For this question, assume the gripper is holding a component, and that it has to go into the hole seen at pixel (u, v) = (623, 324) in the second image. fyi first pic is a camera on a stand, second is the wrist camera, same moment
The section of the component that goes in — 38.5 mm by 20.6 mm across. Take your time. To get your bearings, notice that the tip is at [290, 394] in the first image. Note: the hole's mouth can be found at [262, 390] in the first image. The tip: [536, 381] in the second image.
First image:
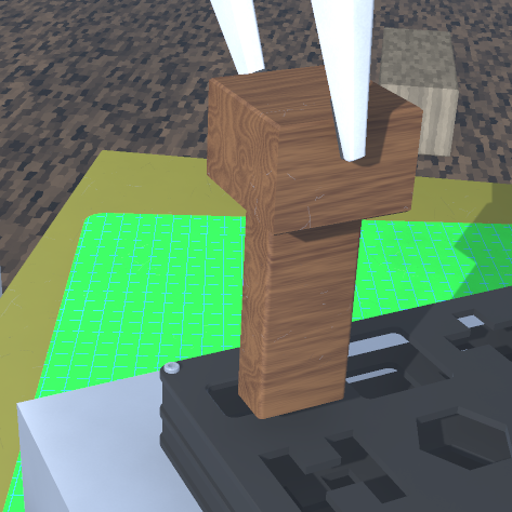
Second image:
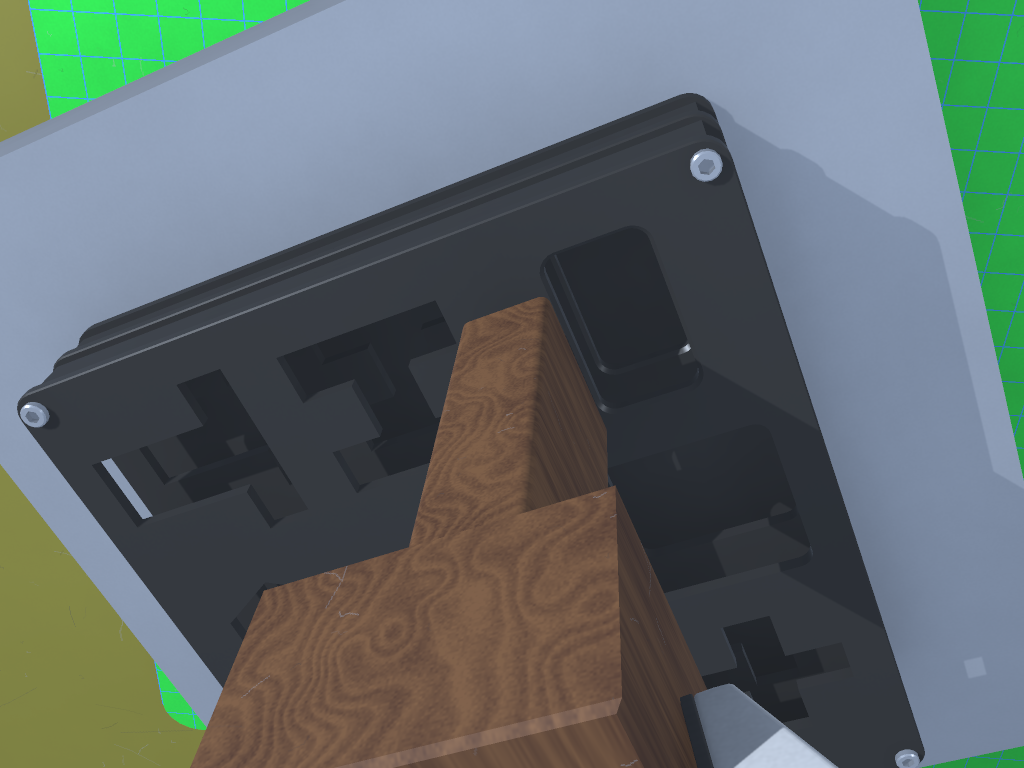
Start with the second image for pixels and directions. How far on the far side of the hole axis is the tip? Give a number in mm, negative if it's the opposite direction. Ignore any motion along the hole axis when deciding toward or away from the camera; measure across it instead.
9.3
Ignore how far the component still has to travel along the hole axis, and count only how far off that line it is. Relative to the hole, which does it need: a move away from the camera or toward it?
toward
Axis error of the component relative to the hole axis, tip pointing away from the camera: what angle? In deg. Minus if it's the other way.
0
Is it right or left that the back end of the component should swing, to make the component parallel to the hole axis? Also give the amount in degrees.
0 deg
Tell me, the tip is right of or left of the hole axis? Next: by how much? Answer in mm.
19.3 mm left
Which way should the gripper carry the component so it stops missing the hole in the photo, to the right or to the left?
It should carry it to the right.
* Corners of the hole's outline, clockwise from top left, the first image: [204, 385], [293, 364], [321, 394], [229, 417]
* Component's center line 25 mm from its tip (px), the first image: [294, 341]
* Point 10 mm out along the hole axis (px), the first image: [263, 370]
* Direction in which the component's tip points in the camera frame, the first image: [-0.03, 0.89, 0.46]
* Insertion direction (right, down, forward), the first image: [-0.03, 0.89, 0.46]
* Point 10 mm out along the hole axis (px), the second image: [624, 345]
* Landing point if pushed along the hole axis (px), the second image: [539, 358]
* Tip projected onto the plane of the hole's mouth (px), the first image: [289, 417]
